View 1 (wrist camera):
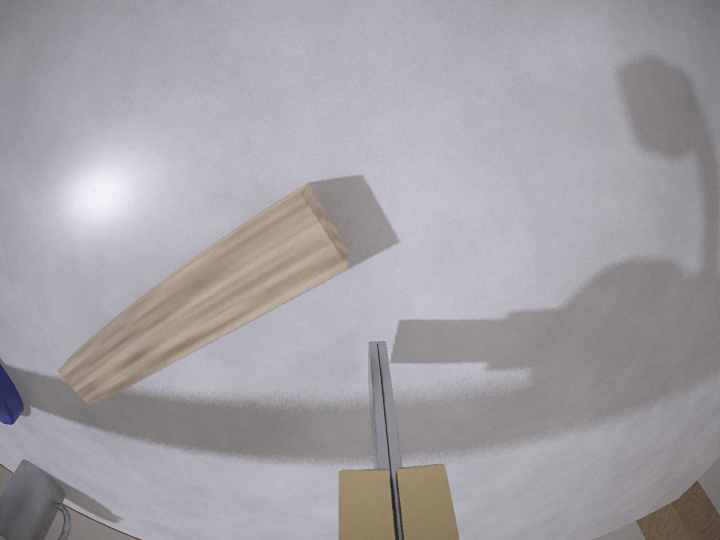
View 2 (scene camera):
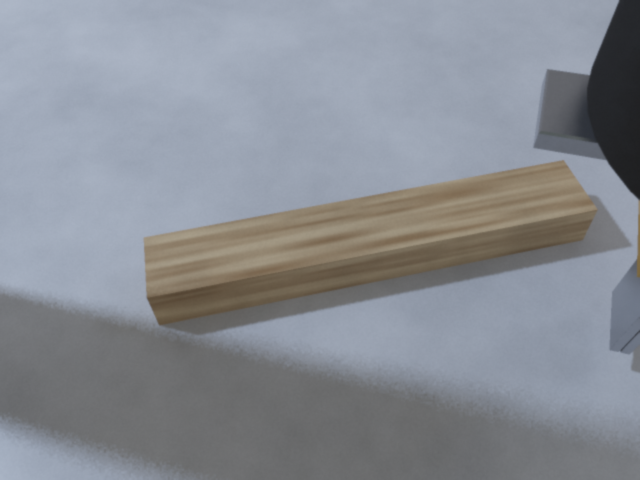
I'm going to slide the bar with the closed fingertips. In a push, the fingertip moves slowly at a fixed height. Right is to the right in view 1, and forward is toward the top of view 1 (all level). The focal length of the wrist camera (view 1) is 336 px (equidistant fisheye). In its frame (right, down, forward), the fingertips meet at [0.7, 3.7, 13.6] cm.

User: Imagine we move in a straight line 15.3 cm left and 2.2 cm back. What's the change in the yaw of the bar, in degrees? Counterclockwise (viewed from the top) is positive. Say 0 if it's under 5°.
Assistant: -11

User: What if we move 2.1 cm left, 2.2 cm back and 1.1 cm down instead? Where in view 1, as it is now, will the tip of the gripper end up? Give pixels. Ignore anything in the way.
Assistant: [328, 381]

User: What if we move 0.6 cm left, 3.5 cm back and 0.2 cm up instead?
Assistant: [361, 418]

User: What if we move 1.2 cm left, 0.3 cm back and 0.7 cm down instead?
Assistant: [348, 356]

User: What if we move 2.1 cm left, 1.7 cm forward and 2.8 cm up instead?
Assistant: [318, 375]
